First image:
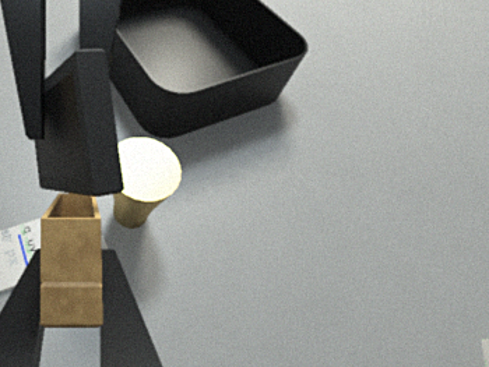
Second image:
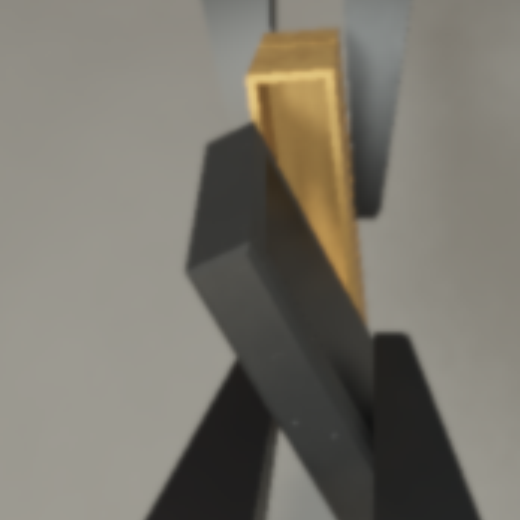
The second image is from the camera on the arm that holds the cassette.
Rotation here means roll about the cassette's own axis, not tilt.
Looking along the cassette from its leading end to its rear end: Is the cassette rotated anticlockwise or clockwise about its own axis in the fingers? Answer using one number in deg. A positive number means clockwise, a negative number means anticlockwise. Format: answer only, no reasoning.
25
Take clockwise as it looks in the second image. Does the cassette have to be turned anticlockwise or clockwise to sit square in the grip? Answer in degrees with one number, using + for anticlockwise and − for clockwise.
-25
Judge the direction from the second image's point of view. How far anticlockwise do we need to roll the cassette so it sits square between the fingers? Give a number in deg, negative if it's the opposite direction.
-25
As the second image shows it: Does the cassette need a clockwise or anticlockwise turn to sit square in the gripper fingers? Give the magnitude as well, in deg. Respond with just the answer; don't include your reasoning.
clockwise, 25°
